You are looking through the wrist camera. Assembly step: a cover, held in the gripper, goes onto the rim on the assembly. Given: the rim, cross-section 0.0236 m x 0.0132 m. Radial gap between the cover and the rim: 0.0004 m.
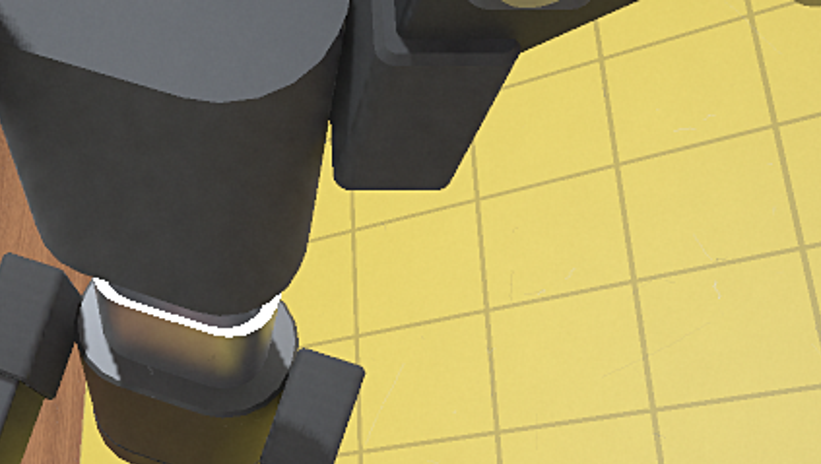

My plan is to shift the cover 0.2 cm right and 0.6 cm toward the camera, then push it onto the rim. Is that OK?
Not yet. That move goes the wrong way. Shift the cover 0.2 cm right and 0.6 cm away from the camera. Then guide it straight on.
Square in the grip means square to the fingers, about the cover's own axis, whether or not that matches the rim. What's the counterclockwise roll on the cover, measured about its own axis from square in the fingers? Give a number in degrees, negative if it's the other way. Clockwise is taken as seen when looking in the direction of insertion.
-22
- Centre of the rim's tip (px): (185,271)
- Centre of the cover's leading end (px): (170,219)
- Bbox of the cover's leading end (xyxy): [36, 127, 308, 317]
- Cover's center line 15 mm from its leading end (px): (161,128)
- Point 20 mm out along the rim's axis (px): (186,183)
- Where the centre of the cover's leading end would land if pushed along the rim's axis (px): (172,314)
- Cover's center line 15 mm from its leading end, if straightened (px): (167,129)
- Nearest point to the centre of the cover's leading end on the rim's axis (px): (186,168)
